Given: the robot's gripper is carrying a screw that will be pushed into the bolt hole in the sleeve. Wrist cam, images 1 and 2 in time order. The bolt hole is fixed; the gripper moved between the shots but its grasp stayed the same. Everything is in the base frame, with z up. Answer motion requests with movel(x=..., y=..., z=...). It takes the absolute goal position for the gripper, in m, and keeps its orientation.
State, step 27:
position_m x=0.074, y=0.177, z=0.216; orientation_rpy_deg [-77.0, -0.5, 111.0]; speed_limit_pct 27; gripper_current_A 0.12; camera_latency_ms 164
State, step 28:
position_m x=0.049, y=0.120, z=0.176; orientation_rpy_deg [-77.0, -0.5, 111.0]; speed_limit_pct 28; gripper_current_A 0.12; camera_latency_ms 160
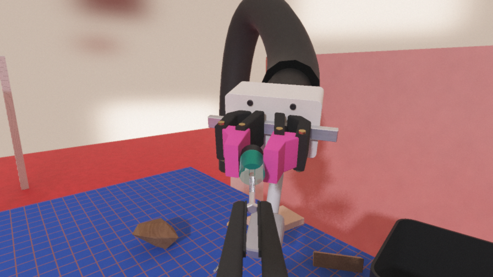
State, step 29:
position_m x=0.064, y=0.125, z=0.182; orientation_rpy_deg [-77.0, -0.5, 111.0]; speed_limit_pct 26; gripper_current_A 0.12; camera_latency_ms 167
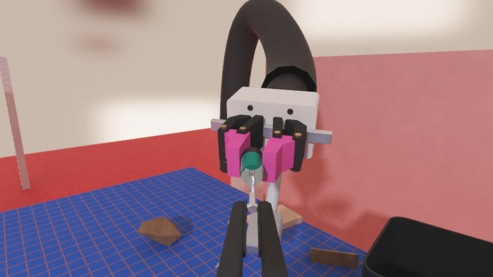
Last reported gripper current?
0.12 A
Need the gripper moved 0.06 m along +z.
movel(x=0.064, y=0.125, z=0.242)
